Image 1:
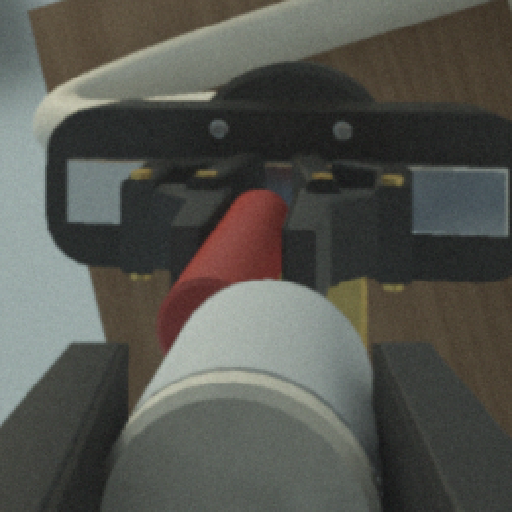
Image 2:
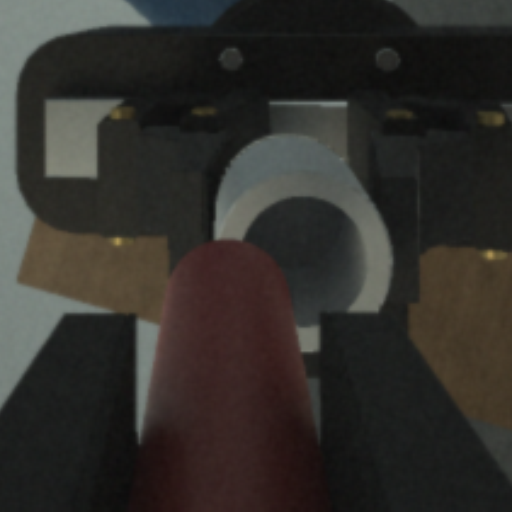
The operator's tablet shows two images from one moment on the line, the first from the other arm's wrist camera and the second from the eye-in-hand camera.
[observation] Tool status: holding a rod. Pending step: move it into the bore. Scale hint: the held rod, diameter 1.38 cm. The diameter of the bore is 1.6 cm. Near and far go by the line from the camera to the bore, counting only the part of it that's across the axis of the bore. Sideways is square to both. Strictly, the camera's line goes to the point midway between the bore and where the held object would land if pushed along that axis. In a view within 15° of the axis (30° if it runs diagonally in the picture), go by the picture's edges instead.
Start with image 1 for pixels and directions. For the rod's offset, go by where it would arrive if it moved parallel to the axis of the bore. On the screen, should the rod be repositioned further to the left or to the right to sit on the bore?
It should be repositioned further to the right.
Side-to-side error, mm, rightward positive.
-9.0 mm
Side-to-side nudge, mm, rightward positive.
9.0 mm
